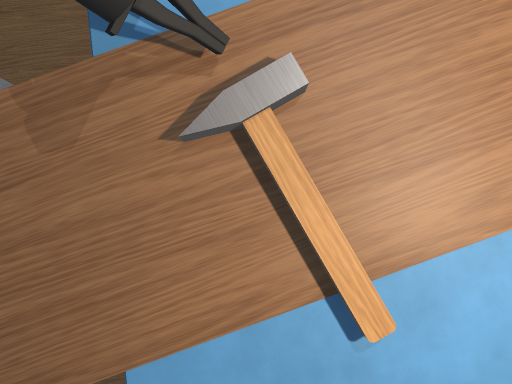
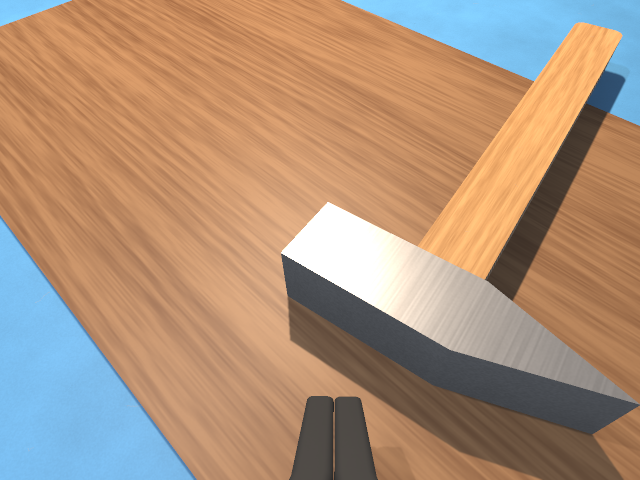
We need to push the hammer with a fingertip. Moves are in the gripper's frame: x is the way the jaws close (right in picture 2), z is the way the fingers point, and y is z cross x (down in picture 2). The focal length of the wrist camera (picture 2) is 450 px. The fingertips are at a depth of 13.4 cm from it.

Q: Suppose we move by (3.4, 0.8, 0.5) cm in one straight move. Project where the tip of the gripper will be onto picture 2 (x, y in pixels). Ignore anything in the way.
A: (443, 427)

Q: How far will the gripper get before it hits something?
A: All the way

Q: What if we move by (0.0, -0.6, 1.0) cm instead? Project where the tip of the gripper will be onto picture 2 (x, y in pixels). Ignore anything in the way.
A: (334, 376)

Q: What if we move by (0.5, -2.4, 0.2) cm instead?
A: (352, 336)

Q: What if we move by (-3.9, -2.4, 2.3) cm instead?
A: (218, 306)

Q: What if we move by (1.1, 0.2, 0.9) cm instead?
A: (369, 402)

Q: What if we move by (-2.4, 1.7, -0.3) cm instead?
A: (255, 467)

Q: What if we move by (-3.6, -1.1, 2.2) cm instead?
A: (227, 343)
